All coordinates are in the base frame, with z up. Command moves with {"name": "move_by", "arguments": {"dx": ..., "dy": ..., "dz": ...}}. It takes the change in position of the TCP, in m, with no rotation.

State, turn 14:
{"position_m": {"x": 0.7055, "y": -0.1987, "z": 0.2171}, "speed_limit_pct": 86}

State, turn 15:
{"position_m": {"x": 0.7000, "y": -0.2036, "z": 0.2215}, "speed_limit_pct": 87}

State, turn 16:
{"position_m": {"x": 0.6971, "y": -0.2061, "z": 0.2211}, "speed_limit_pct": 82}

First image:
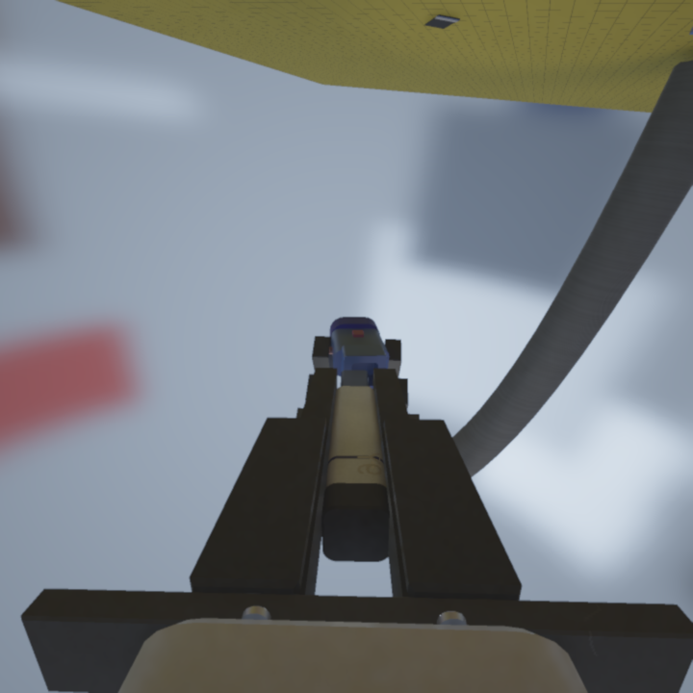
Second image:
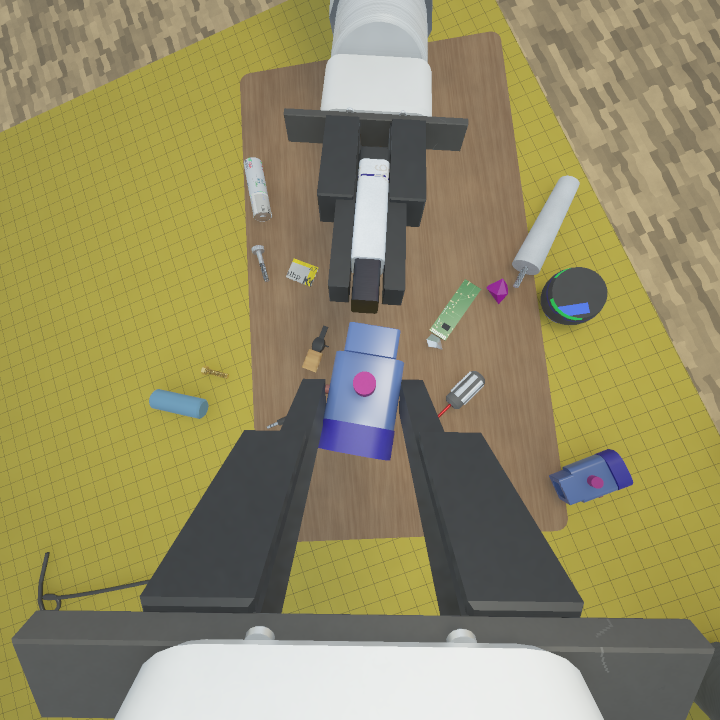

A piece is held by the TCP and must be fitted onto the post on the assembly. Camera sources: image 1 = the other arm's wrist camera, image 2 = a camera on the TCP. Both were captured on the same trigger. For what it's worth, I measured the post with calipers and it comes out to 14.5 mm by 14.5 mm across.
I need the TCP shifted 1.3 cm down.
{"name": "move_by", "arguments": {"dx": 0.0000, "dy": 0.0000, "dz": -0.0130}}
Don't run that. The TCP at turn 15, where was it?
{"x": 0.7000, "y": -0.2036, "z": 0.2215}
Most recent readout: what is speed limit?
82%
